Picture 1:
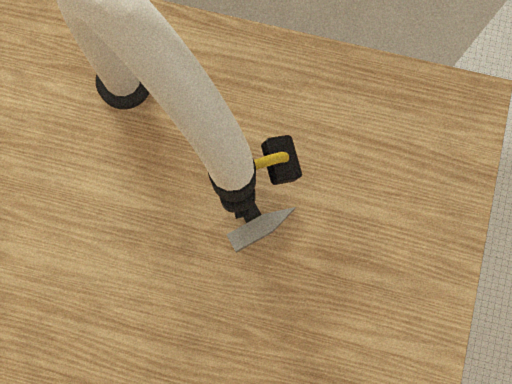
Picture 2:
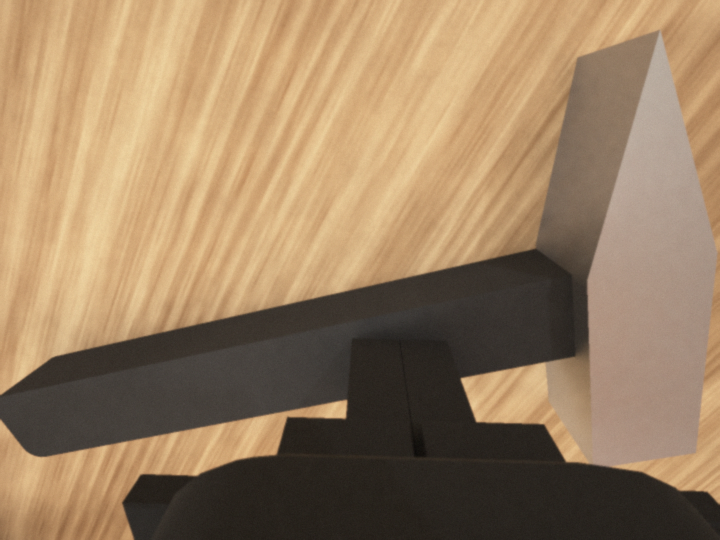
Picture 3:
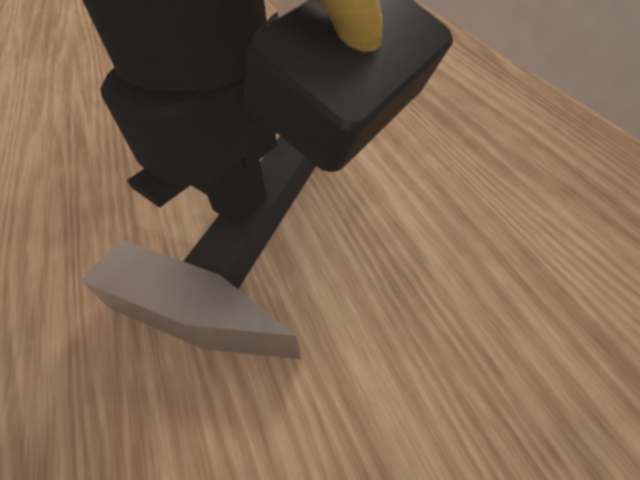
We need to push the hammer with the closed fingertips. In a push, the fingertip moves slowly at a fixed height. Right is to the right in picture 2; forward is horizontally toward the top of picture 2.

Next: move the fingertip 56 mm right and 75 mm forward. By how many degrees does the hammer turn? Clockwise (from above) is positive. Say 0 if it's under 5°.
17
